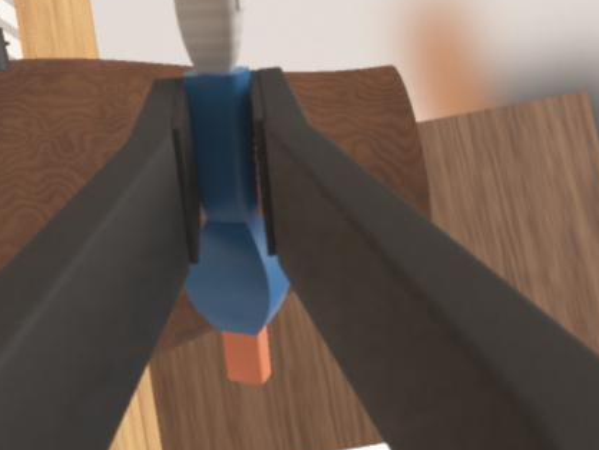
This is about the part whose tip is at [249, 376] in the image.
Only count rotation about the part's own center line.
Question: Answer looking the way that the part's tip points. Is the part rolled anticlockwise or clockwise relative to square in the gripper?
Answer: Clockwise
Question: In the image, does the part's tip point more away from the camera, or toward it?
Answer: Away
